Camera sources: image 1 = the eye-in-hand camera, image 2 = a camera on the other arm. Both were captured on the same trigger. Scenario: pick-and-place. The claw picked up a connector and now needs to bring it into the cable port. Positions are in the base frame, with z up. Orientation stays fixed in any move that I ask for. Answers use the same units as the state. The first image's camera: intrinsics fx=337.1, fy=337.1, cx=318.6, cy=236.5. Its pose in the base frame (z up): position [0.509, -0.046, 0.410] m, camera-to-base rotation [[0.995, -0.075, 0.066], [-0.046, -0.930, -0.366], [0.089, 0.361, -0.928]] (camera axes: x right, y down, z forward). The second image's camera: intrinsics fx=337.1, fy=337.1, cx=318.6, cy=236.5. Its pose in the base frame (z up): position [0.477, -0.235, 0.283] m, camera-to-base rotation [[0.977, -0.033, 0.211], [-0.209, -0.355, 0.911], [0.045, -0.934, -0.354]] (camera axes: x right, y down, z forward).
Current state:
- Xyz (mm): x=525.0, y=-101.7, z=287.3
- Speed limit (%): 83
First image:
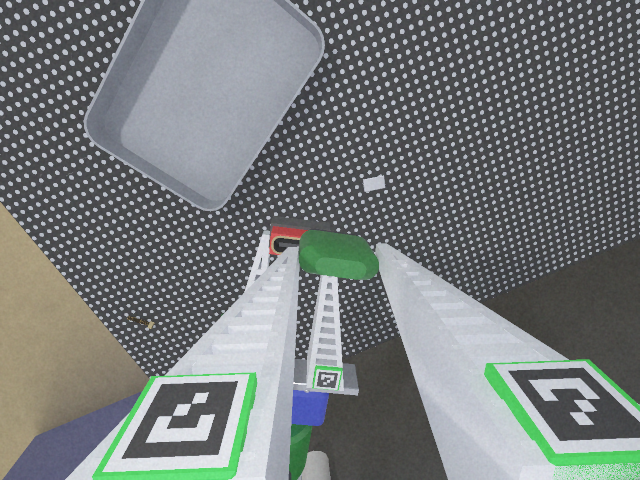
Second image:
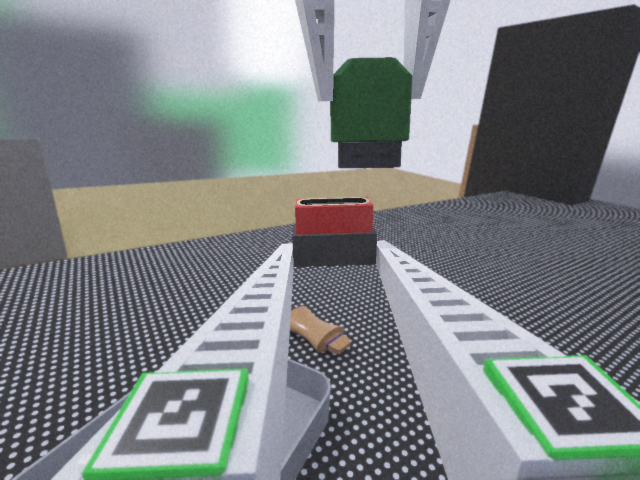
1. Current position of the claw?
x=525.0, y=-101.7, z=287.3
